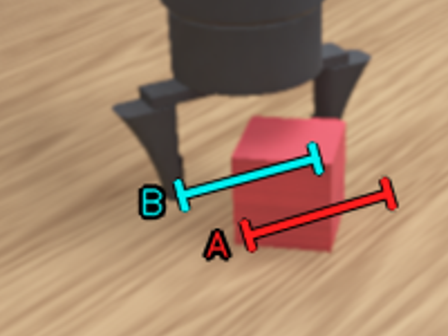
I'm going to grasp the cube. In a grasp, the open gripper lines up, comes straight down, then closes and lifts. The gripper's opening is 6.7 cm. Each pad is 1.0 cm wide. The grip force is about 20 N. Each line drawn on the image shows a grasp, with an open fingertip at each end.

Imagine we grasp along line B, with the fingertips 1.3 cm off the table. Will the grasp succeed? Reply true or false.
false
